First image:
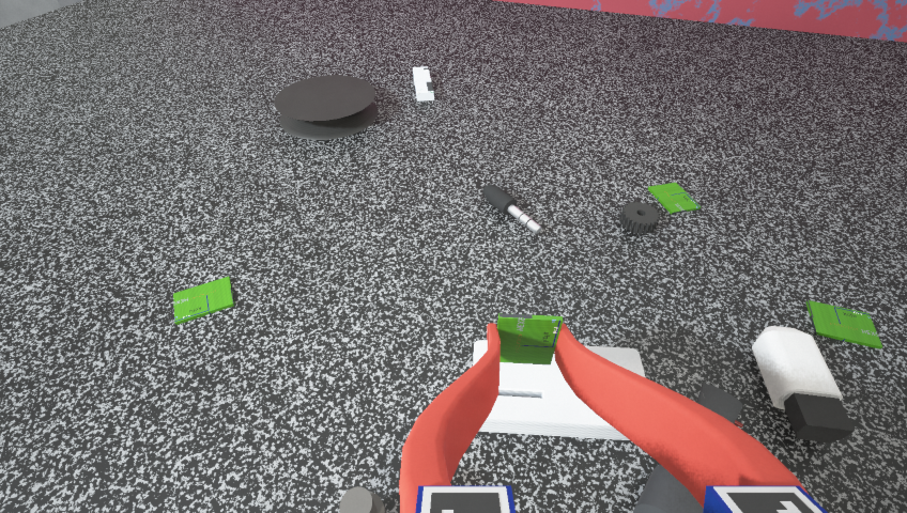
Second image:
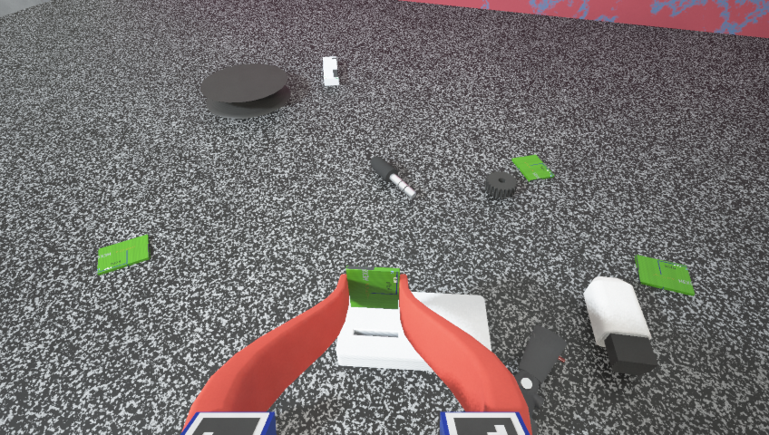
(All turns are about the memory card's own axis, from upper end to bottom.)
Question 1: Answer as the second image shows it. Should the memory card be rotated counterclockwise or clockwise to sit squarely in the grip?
counterclockwise
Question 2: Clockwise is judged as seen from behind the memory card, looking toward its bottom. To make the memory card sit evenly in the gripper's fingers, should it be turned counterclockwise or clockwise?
counterclockwise
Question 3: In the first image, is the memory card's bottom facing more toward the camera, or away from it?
away
